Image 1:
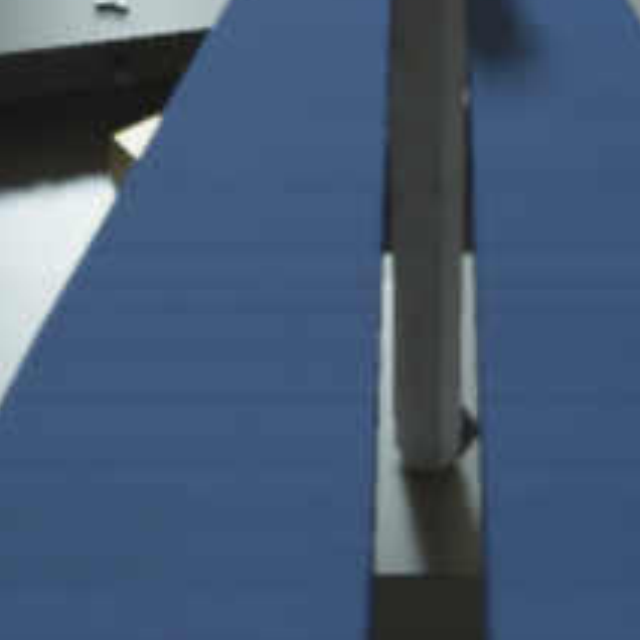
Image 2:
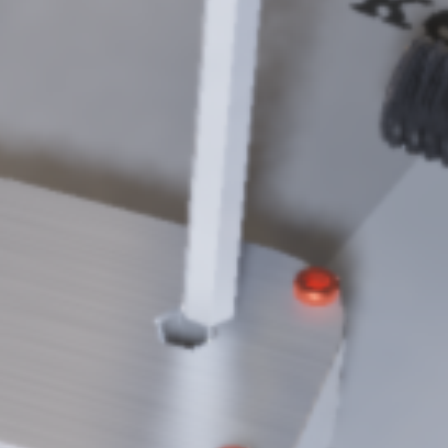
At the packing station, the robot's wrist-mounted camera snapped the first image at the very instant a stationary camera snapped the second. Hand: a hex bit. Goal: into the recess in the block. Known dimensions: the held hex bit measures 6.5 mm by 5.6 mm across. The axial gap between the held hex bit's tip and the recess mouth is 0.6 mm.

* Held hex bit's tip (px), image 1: x=427, y=449
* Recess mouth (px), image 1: x=442, y=430
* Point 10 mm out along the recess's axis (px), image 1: x=443, y=352
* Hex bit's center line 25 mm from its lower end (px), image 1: x=427, y=247
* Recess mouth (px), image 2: x=186, y=327
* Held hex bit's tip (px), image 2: x=207, y=310
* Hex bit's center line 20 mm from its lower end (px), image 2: x=218, y=180
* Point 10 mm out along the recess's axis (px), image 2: x=191, y=264
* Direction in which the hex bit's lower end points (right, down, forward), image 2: [-0.07, 0.79, 0.60]
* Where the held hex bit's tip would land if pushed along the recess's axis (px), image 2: x=207, y=314
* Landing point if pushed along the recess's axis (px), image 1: x=427, y=454
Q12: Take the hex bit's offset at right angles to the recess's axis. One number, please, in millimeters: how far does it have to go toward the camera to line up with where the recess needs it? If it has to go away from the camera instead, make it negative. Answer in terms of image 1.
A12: -3 mm
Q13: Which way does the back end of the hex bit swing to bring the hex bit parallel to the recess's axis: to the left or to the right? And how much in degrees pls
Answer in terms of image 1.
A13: 0 degrees
